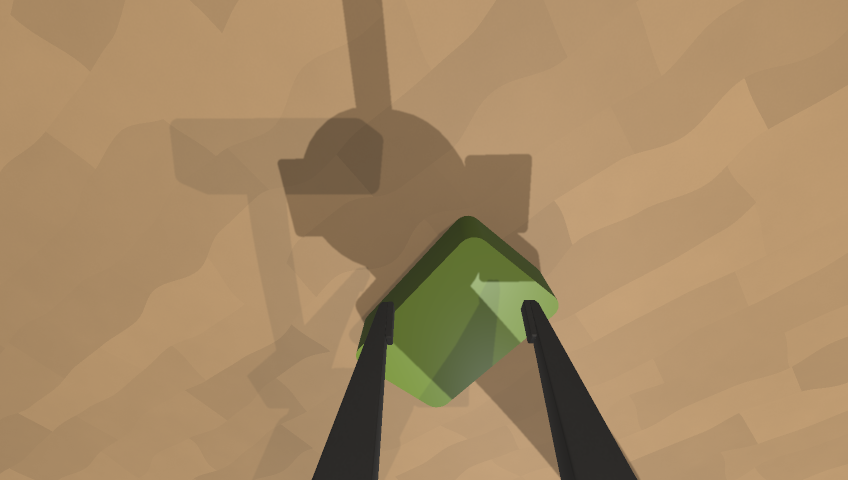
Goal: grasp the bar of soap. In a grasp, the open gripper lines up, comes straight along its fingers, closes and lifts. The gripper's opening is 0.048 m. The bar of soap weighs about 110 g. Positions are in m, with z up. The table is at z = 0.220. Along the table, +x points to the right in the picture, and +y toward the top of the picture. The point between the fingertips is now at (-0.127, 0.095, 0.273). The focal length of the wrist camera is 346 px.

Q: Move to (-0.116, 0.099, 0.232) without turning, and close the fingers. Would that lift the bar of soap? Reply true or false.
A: false

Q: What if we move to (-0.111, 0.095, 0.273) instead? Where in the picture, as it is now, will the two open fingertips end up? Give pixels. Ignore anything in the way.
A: (436, 305) and (564, 304)

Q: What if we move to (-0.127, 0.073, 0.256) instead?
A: (399, 324) and (506, 323)

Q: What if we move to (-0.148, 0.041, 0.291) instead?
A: (342, 445) and (463, 444)

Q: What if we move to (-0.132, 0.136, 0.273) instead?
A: (373, 203) and (519, 200)
